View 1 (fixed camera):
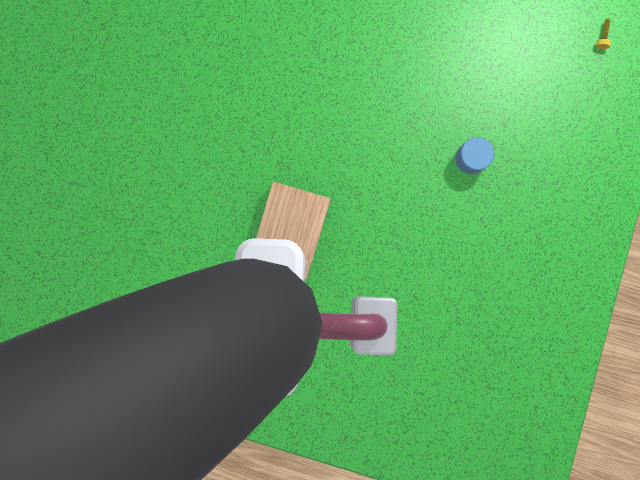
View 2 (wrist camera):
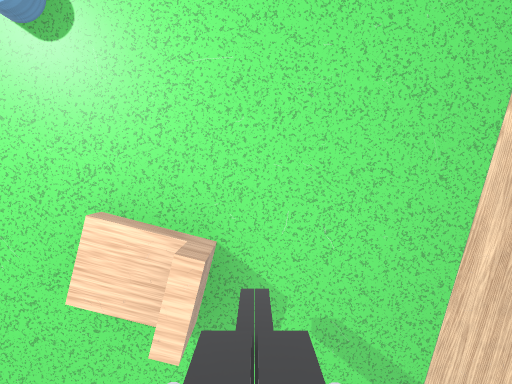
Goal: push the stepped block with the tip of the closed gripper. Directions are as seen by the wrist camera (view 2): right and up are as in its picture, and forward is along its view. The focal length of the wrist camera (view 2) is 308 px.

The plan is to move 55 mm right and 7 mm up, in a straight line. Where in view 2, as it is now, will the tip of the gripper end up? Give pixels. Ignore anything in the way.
(363, 284)

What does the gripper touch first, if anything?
Nothing

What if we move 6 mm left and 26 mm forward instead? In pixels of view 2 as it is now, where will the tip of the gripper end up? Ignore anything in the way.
(244, 282)

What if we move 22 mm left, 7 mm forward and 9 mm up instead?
(212, 275)
